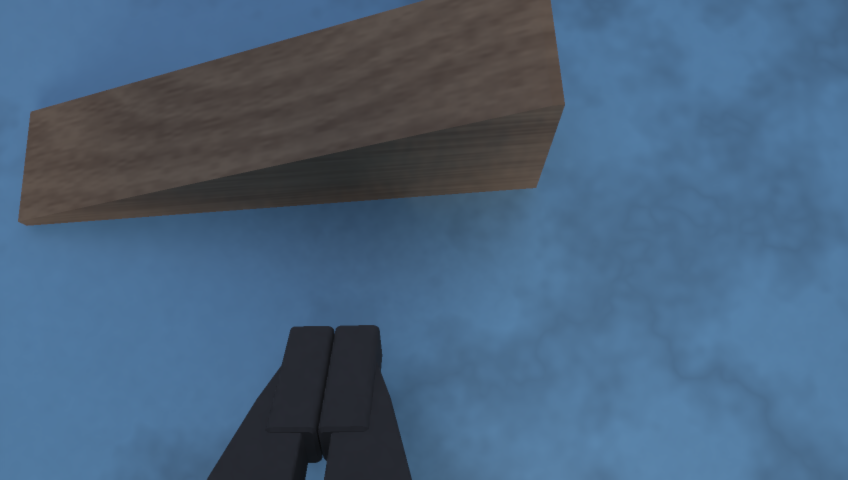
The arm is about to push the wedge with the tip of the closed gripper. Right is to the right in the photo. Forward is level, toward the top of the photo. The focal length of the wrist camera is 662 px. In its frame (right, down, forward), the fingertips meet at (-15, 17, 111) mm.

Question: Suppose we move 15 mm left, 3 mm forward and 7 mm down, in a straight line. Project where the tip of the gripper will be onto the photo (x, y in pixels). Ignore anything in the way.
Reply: (261, 331)

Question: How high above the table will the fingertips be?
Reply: 17 mm

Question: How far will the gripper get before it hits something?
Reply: All the way
